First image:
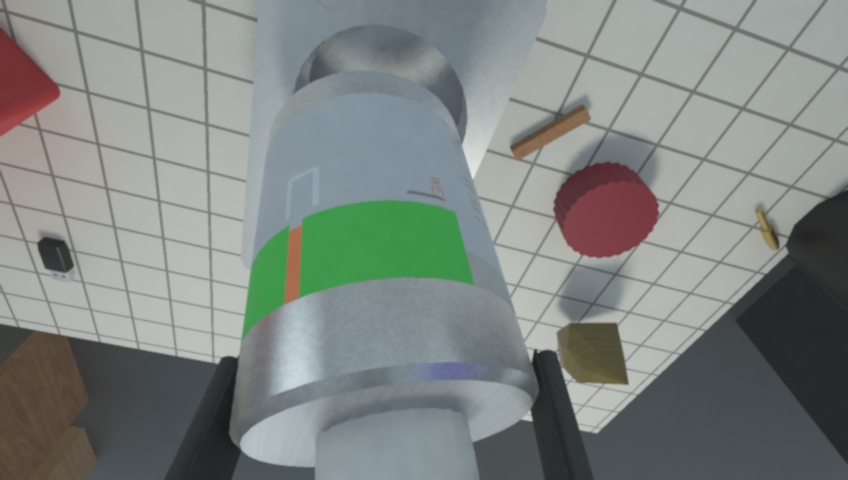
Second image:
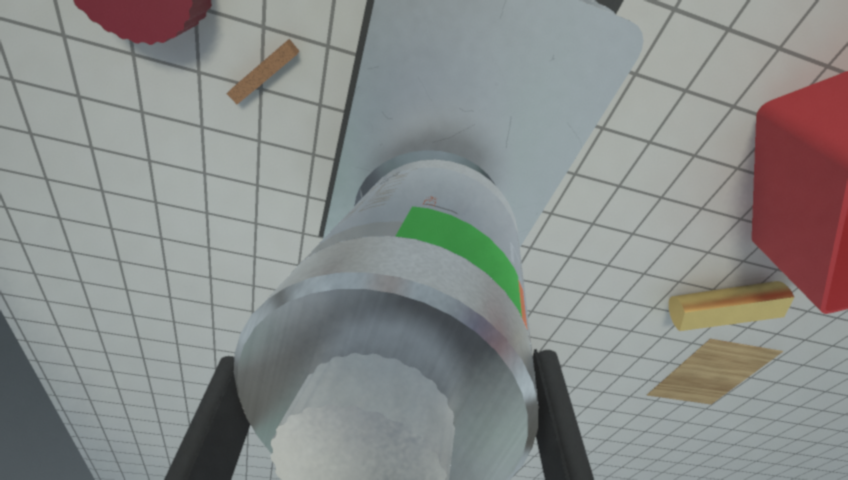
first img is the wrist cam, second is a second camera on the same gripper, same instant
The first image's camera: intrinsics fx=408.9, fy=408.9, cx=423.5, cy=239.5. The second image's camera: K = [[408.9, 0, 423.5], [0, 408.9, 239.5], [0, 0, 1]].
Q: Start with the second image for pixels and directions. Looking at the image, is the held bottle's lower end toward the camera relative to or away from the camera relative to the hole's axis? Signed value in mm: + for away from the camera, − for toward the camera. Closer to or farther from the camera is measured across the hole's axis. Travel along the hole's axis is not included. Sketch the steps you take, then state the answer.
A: The second image: leading end at (436, 237), hole at (428, 217)
The first image: leading end at (366, 154), hole at (380, 121)
Let g be the gap along the axis, d the offset away from the second image's camera, and s the offset to the right in the second image
s ≈ 3.0 mm
In the second image it looks 7.8 mm out along the axis: 0.6 g + 0.8 d - 0.01 s = 7.8
In the first image it looks 11.4 mm out along the axis: 0.37 g - 0.87 d + 0.34 s = 11.4
Solving: g = 18.5 mm, d = -4.1 mm
So: -4.1

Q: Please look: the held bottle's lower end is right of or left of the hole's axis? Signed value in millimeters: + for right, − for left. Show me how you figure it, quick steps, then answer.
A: Leading end at (436, 237), hole at (428, 217)
Gap along the axis ≈ 18.6 mm
Pushed straight in, it lands at (434, 209)
Its miss has a component of 7.2 px right
Scale that way ≈ 2.37 px/mm
Offset = 7.2 / 2.37 = 3.0 mm
So: 3.0

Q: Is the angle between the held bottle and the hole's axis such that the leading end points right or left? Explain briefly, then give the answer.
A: Leading end at (436, 237)
50 mm back along its center line: (411, 310)
If it were straight, that would be at (441, 347)
The difference has a component of 27.8 px left
At about 3.55 px/mm, that's 27.8 / 3.55 = 7.8 mm
Its back end leans asin(7.8 / 50) = 9° that way, so its leading end points right
So: Right

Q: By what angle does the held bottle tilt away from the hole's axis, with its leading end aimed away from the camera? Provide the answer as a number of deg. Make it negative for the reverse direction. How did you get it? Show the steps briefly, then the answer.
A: Leading end at (436, 237)
50 mm back along its center line: (411, 310)
If it were straight, that would be at (441, 347)
The difference has a component of 30.1 px toward the camera
At about 2.24 px/mm, that's 30.1 / 2.24 = 13.4 mm
Its back end leans asin(13.4 / 50) = 16° that way, so its leading end points away from the camera
So: 16

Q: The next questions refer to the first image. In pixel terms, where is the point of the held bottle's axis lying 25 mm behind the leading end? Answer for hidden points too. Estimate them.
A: (371, 209)

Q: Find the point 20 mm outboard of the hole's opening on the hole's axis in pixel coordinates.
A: (373, 144)

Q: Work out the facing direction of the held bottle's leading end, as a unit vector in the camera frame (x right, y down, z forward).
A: [-0.15, -0.78, 0.61]

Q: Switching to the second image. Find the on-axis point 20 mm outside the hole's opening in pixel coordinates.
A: (428, 248)

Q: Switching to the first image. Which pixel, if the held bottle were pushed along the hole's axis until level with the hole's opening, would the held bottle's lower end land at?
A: (373, 132)

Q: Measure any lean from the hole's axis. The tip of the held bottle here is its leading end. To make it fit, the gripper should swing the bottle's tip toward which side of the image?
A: Right

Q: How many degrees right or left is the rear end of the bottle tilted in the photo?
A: 14° right.
